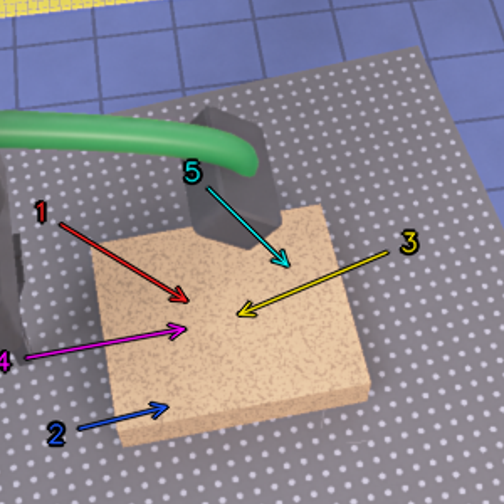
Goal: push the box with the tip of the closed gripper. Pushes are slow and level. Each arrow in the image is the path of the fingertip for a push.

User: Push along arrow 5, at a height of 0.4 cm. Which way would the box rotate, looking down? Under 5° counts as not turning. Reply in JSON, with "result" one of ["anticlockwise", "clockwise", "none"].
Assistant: {"result": "clockwise"}
